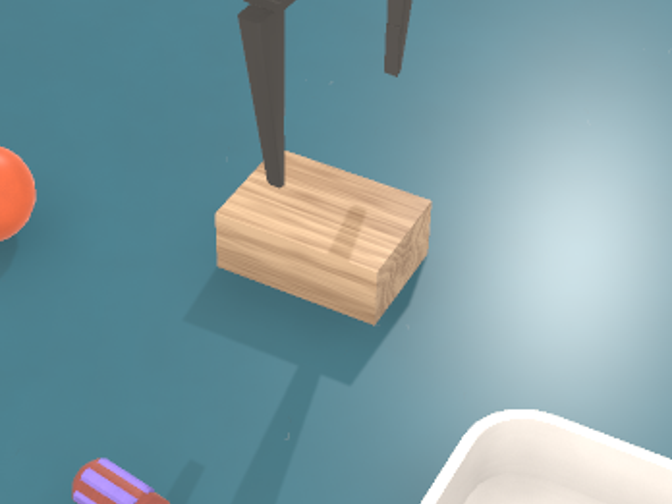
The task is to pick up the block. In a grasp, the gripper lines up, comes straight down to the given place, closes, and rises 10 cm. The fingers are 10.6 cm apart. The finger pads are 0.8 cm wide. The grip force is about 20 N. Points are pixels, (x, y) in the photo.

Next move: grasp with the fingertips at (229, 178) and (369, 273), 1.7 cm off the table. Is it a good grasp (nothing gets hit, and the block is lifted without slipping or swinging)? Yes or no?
No
